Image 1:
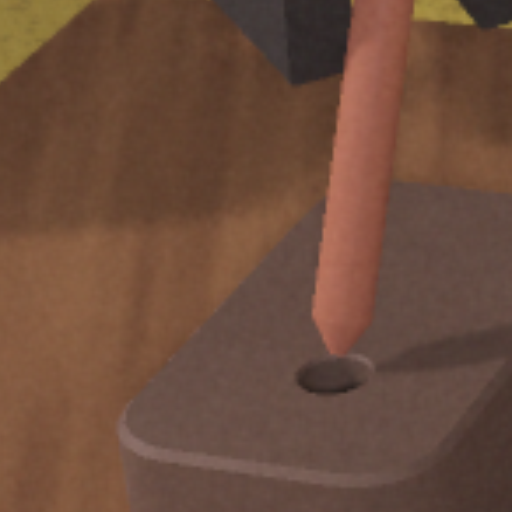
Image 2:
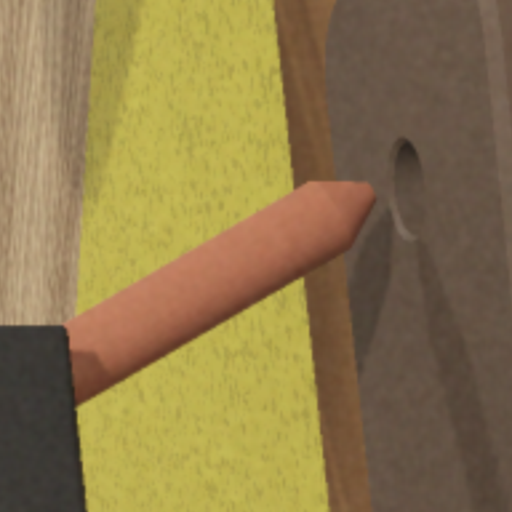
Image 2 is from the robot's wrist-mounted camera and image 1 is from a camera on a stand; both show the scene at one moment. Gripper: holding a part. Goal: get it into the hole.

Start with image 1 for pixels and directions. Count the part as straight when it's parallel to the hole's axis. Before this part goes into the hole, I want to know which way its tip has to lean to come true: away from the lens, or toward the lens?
Away from the lens

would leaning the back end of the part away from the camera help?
no

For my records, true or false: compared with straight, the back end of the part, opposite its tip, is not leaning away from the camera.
False

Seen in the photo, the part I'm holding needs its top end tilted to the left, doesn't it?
Yes
